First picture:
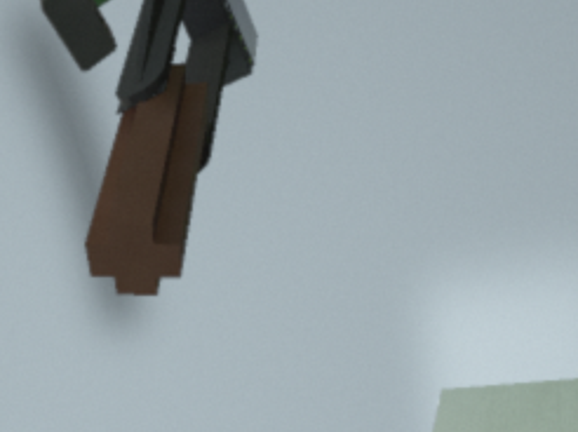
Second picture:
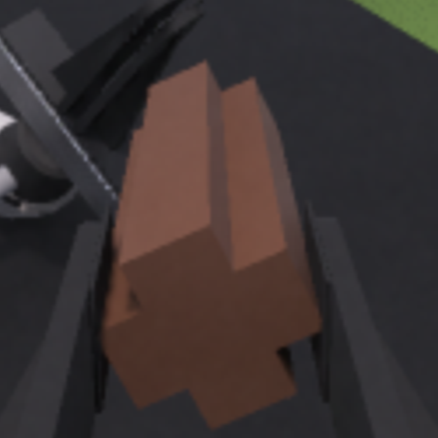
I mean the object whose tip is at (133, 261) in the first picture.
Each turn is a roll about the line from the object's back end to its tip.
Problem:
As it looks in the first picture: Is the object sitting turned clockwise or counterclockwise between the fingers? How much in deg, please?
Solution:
24 deg clockwise

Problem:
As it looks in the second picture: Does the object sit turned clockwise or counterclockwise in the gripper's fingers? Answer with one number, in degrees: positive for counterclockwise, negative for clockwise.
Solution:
24

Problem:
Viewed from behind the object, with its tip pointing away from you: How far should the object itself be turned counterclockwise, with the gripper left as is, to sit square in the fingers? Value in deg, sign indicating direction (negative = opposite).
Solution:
-24

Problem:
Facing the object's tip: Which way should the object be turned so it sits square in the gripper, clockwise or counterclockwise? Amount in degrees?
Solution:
24 deg counterclockwise
